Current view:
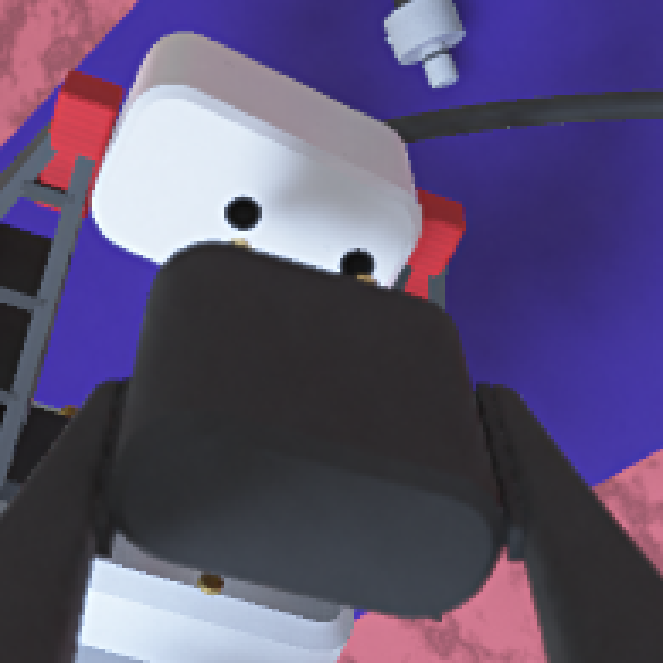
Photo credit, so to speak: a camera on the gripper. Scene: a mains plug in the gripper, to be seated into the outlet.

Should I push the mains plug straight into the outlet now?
Not yet. Turn the mains plug 9° clockwise, as seen from its tail end. Then guide it straight in.

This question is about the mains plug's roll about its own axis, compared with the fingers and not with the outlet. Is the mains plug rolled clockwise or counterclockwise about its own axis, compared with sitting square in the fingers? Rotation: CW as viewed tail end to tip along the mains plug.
clockwise
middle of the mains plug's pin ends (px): x=302, y=268
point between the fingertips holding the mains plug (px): x=306, y=395
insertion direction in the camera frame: [-0.01, -0.52, 0.85]
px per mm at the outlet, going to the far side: 6.2
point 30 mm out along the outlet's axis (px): x=303, y=336
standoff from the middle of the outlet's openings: 10 mm
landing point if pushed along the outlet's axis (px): x=301, y=239
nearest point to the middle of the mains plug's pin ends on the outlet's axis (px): x=301, y=269
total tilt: 0°
